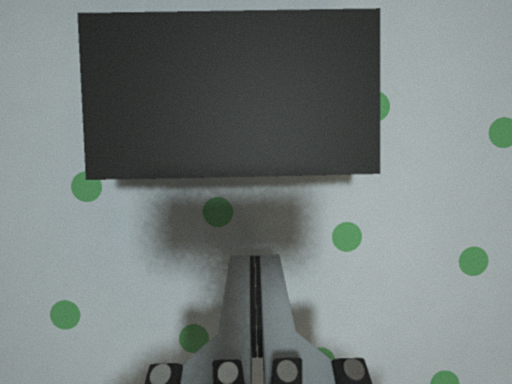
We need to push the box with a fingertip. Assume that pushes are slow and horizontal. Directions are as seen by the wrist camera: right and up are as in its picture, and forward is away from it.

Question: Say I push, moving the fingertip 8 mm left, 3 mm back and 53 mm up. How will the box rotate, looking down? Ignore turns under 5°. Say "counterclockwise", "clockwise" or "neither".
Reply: neither

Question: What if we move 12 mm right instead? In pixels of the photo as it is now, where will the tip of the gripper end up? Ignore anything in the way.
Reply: [290, 271]

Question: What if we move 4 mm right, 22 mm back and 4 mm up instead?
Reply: [268, 280]

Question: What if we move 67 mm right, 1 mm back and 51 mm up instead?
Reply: [447, 126]
